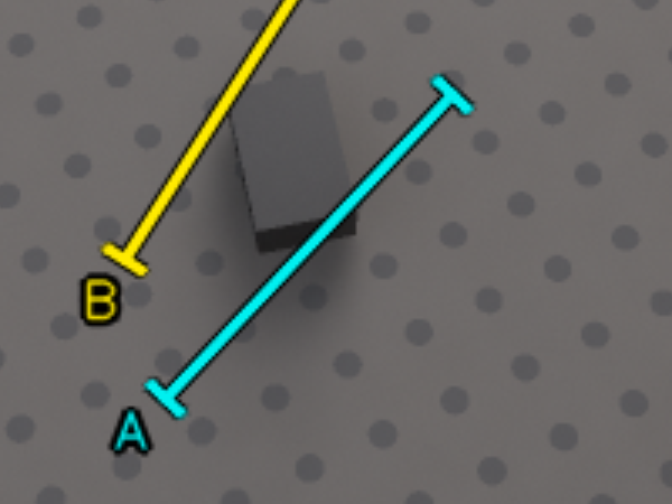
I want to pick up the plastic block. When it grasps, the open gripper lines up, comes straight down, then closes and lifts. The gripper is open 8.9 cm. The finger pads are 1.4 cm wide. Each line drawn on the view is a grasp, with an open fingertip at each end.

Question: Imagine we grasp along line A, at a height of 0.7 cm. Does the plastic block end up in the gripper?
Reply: No.
